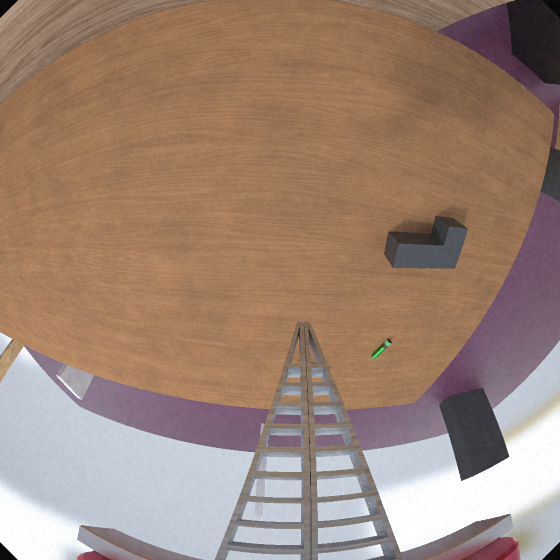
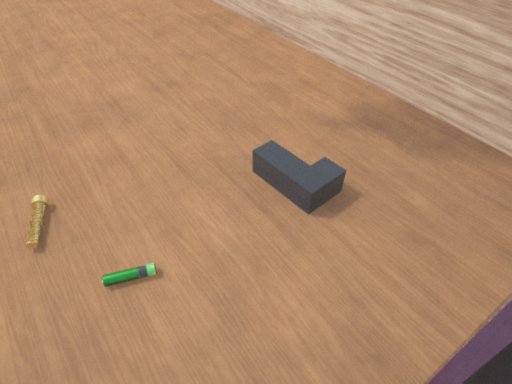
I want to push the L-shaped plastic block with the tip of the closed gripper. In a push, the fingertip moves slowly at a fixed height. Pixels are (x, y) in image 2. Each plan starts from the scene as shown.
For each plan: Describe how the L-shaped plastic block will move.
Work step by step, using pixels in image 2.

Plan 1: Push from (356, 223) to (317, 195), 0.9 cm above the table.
Center of mass: (296, 176)
The line of the push goes through the center of mass.
That leaves almost no lever to turn it.
Answer: It slides along with almost no turn.

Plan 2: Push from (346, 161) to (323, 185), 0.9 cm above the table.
Center of mass: (296, 176)
Looking along the push, its line passes 2.7 cm left of the center of mass.
Pushing on the left turns it clockwise.
Answer: It slides, and turns clockwise by about 15° (seen from above).

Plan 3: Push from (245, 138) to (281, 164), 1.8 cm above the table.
Center of mass: (296, 176)
Looking along the push, its line passes 0.1 cm right of the center of mass.
That leaves almost no lever to turn it.
Answer: It slides along with almost no turn.

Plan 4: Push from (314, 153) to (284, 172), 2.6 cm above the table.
Center of mass: (296, 176)
Looking along the push, its line passes 0.6 cm right of the center of mass.
Pushing on the right turns it counterclockwise.
Answer: It slides, and turns counterclockwise by about 20° (seen from above).

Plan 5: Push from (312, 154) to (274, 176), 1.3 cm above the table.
Center of mass: (296, 176)
Looking along the push, its line passes 1.6 cm right of the center of mass.
Pushing on the right turns it counterclockwise.
Answer: It slides, and turns counterclockwise by about 35° (seen from above).

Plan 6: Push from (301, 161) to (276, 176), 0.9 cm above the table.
Center of mass: (296, 176)
Looking along the push, its line passes 1.9 cm right of the center of mass.
Pushing on the right turns it counterclockwise.
Answer: It slides, and turns counterclockwise by about 30° (seen from above).

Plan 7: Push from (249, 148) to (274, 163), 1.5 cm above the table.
Center of mass: (296, 176)
The line of the push goes through the center of mass.
That leaves almost no lever to turn it.
Answer: It slides along with almost no turn.

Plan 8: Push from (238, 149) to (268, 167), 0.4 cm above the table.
Center of mass: (296, 176)
Looking along the push, its line passes 0.1 cm right of the center of mass.
That leaves almost no lever to turn it.
Answer: It slides along with almost no turn.
